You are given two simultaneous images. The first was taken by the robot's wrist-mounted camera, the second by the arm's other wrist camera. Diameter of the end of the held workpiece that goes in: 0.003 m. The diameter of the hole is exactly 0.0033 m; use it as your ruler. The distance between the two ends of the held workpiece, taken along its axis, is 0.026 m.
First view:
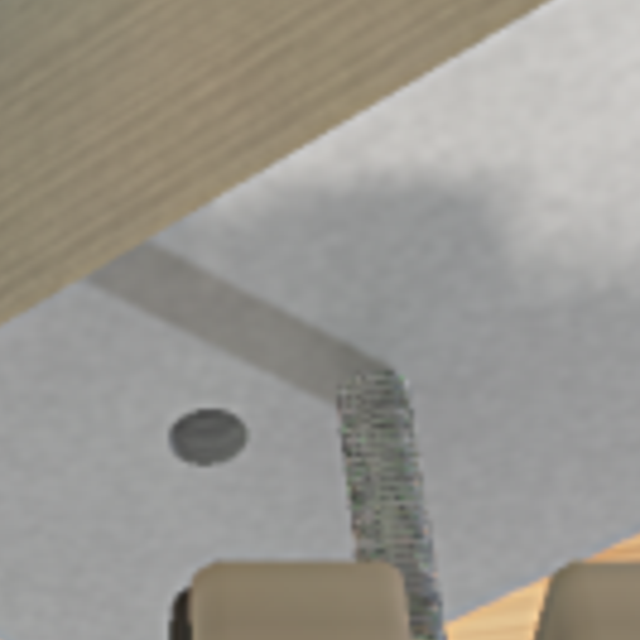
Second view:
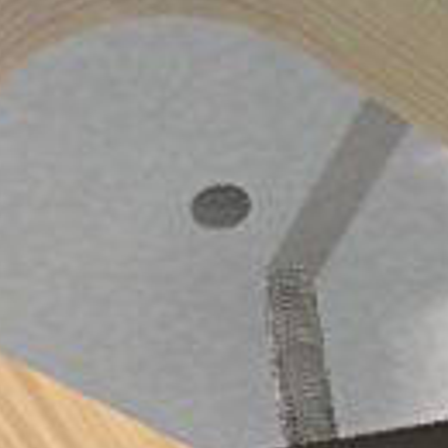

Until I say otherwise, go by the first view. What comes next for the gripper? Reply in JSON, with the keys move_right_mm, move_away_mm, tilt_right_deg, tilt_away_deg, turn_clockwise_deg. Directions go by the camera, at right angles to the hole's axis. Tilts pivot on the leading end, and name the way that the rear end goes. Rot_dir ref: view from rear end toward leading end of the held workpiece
{"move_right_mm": -6.7, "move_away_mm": 1.5, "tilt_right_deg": 0, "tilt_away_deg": 0, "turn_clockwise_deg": 0}

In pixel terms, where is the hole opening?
[207, 437]

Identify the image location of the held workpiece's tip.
[373, 394]

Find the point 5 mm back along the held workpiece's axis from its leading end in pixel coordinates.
[385, 485]

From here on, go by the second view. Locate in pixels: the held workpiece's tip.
[286, 282]

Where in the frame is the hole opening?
[220, 207]

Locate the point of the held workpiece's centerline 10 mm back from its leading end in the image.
[307, 417]

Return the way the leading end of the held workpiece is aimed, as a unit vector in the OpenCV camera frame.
[0.00, -0.77, 0.64]

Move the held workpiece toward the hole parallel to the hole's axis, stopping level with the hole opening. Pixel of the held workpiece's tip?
[286, 280]

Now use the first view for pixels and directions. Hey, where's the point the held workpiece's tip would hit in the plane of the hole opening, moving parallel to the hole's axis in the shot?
[373, 391]
